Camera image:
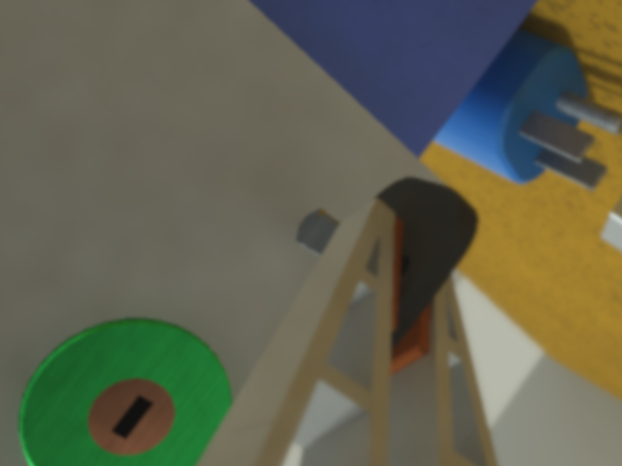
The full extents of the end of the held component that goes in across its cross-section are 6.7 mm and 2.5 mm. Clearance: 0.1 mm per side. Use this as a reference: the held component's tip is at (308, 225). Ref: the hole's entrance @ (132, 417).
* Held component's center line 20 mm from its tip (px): (353, 248)
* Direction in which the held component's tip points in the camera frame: [-0.47, -0.23, 0.85]
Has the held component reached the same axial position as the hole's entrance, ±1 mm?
Yes
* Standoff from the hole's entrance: 0.2 mm
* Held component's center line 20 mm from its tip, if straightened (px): (355, 250)
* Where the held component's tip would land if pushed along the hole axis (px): (308, 224)
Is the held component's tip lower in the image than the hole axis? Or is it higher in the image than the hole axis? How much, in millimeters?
27.5 mm higher
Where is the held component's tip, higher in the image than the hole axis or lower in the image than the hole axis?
Higher
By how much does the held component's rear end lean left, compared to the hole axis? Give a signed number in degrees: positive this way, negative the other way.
0.8
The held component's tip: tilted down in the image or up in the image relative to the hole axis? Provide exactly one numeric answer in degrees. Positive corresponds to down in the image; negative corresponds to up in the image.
0.8
